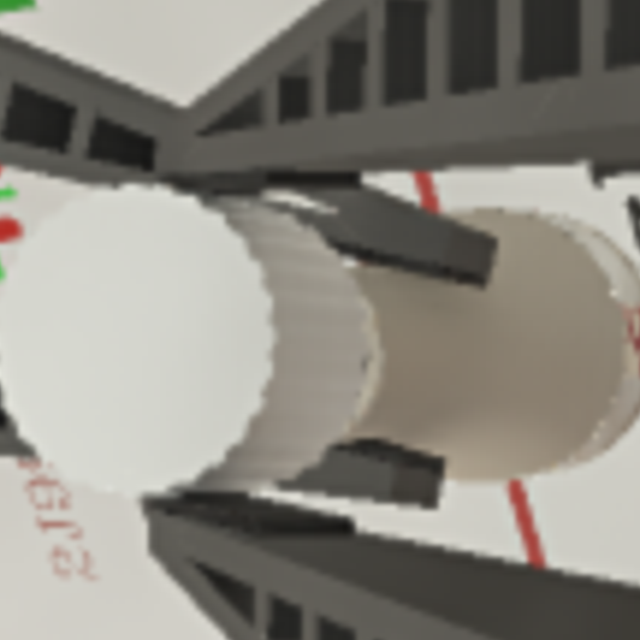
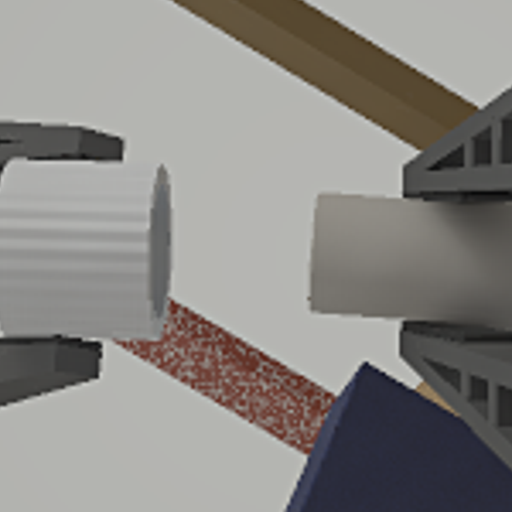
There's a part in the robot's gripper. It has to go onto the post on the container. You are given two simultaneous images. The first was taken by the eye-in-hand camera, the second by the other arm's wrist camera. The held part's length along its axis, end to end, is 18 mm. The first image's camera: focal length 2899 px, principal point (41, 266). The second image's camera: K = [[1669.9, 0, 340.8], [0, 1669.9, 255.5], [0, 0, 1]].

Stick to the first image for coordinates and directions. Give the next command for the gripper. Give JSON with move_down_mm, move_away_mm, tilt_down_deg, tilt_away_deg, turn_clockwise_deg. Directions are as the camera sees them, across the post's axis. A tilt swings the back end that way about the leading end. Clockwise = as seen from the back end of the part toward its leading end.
{"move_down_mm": 0.9, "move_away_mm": 2.2, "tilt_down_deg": 3, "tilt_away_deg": 0, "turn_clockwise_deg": 0}
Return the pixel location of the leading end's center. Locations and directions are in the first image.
(233, 347)
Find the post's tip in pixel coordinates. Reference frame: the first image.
(299, 355)
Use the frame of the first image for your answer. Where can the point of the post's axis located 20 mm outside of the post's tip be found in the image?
(199, 361)
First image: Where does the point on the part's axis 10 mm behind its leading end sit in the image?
(178, 343)
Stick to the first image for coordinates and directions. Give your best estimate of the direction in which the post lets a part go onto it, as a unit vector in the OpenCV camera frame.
[0.45, 0.01, 0.89]
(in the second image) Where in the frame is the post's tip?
(313, 252)
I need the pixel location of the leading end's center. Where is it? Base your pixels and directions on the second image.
(160, 251)
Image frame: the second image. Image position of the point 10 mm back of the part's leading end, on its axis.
(78, 249)
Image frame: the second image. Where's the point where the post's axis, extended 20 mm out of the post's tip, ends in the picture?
(147, 239)
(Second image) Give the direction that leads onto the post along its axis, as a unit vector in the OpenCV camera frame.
[1.00, 0.08, -0.04]
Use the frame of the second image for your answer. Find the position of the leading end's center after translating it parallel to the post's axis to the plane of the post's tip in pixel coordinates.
(313, 263)
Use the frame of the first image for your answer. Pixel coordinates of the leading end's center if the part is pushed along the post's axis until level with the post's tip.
(324, 343)
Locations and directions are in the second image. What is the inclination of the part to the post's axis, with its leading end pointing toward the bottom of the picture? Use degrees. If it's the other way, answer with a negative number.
-3
